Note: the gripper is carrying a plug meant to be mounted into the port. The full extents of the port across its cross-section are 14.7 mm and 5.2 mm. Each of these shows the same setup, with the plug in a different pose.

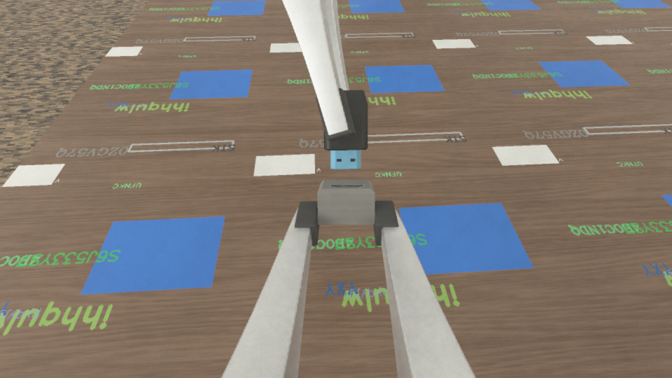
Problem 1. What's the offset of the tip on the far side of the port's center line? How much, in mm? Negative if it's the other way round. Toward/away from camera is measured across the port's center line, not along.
6.3

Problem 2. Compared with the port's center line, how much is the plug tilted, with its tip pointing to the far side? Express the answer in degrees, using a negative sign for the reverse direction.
-3
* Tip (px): (345, 168)
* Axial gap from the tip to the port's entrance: 6.8 mm

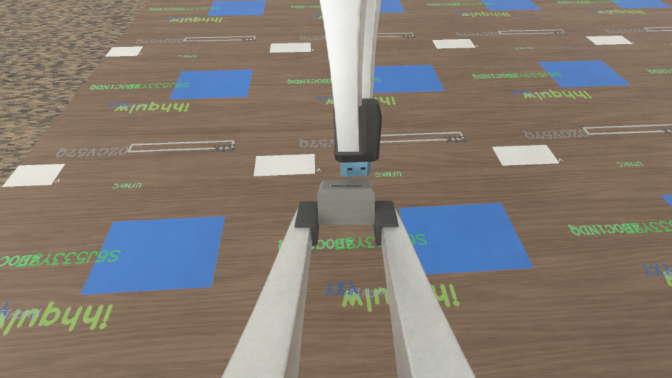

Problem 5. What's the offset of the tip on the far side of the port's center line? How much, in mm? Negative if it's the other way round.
8.2

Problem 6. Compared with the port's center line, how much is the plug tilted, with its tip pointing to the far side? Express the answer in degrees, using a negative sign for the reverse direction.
18
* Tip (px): (355, 174)
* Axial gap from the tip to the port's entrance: 3.6 mm

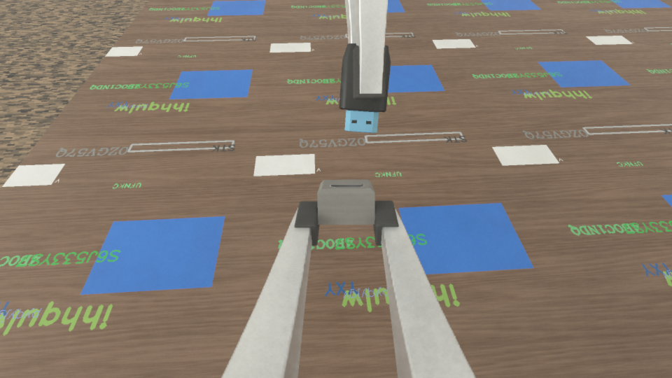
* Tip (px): (360, 131)
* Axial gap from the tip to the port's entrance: 24.1 mm

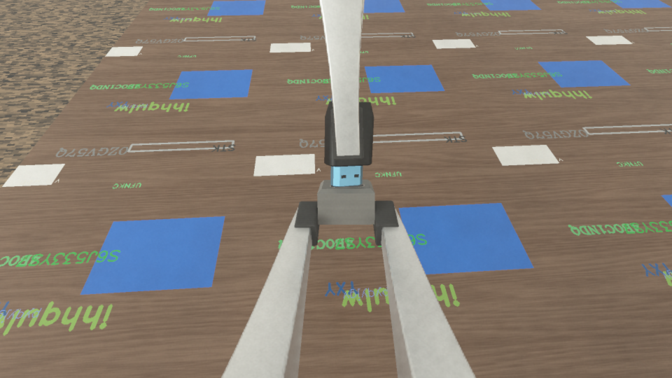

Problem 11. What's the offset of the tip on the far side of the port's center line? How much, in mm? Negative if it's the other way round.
-6.4

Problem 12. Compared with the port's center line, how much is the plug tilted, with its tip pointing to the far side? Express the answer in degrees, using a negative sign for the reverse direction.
-1
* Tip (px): (347, 185)
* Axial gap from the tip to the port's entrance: 1.9 mm

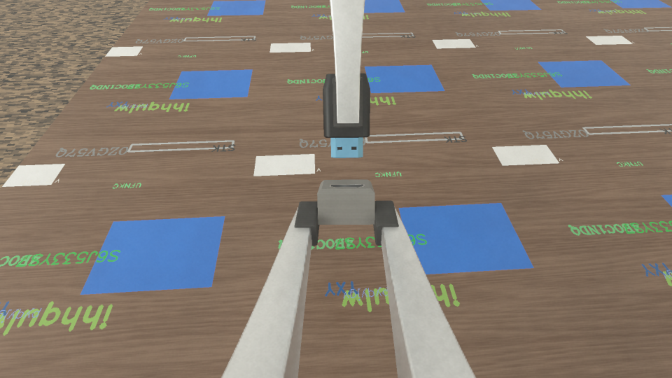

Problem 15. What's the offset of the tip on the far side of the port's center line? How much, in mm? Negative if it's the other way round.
0.0

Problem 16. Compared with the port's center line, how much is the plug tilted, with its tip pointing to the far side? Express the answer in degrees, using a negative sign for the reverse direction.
0
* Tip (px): (346, 157)
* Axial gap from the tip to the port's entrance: 13.0 mm

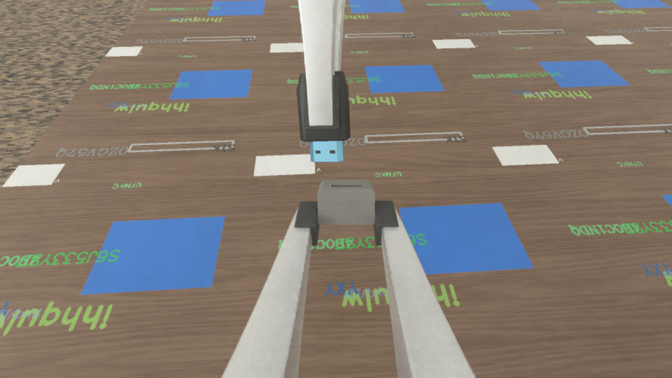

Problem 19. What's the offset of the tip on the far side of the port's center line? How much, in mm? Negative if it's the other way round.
-9.1

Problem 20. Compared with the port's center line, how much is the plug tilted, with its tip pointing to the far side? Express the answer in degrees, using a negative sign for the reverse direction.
3
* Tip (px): (327, 161)
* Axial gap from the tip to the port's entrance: 12.8 mm

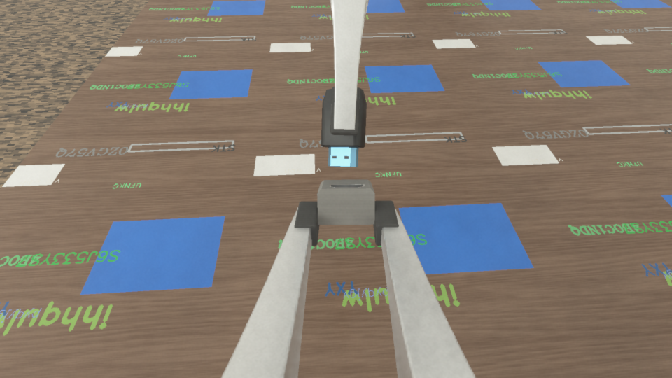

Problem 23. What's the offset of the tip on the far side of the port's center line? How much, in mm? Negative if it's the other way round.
6.1

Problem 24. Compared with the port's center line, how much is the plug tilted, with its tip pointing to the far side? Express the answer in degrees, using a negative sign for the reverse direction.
-10
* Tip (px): (342, 166)
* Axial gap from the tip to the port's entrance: 7.9 mm

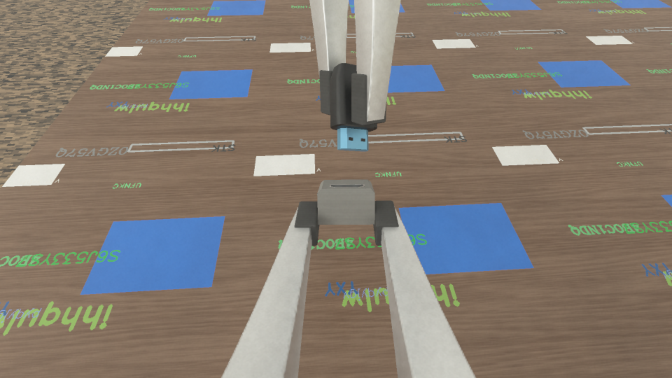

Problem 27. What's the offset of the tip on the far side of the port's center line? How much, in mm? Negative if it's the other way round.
-4.6

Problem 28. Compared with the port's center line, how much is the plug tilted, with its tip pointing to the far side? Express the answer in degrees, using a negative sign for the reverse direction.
-15
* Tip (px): (354, 150)
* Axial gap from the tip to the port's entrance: 16.7 mm
